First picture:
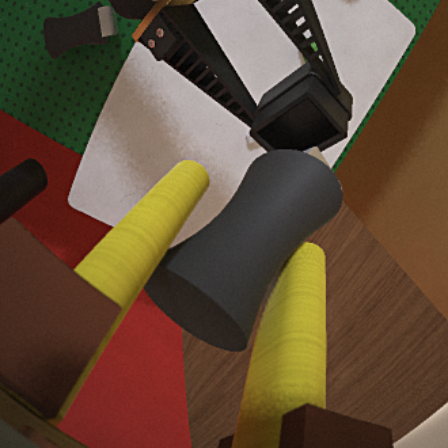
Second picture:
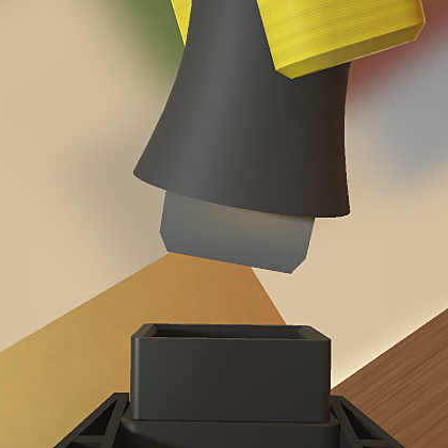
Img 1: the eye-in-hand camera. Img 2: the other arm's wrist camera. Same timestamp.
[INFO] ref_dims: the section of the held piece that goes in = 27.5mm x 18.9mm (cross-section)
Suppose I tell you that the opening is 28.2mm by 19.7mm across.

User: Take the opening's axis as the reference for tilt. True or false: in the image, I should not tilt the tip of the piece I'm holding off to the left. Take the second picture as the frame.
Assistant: True
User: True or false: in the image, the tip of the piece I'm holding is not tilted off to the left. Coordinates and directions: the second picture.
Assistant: False
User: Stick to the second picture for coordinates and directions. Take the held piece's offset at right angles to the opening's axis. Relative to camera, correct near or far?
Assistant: Near
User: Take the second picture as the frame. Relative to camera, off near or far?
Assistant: Far
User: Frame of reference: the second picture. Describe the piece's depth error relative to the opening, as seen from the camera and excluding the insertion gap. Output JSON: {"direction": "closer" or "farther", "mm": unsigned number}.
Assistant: {"direction": "farther", "mm": 9}
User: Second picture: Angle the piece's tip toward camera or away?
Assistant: toward
